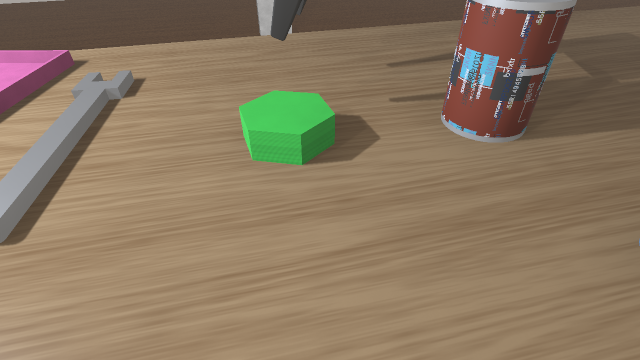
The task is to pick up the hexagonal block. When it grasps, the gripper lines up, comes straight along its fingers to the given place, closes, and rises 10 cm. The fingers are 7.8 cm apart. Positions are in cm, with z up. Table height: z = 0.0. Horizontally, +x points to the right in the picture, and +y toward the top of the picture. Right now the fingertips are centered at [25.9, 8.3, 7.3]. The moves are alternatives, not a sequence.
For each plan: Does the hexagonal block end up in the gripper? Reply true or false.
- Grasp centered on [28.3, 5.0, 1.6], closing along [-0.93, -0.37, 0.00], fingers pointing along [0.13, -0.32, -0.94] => false
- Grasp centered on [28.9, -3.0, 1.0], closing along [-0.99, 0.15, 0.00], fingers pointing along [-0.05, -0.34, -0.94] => false
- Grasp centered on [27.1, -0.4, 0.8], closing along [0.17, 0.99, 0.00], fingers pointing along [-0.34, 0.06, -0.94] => true
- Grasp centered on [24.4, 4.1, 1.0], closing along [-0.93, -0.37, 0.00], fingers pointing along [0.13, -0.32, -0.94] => false
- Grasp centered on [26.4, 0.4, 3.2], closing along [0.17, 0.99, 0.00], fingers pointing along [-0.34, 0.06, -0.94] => false
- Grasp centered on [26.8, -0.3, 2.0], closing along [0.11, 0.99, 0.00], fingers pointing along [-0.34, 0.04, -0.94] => true
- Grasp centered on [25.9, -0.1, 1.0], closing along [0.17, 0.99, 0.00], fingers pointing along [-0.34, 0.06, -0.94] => true
